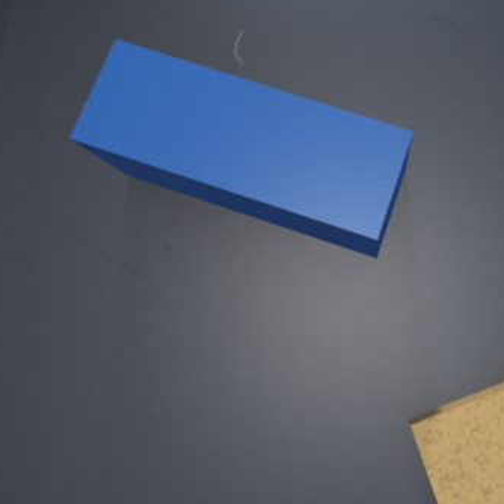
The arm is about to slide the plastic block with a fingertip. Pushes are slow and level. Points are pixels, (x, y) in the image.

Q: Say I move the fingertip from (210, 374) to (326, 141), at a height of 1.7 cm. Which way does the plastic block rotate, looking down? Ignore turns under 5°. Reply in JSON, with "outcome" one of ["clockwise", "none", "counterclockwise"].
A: {"outcome": "counterclockwise"}
